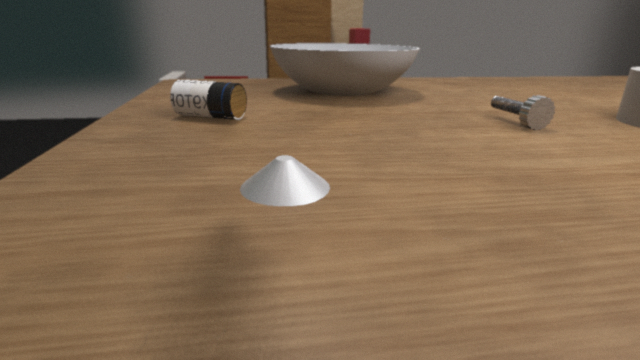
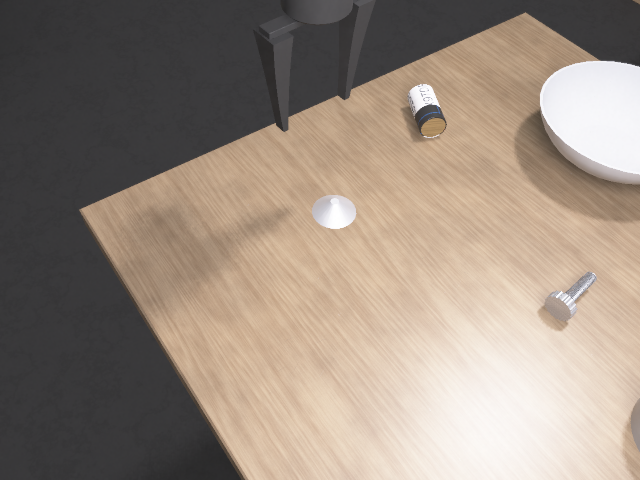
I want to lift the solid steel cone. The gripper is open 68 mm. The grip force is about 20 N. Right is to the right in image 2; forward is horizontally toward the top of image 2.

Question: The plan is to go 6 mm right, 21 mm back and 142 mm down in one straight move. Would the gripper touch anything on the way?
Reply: Yes
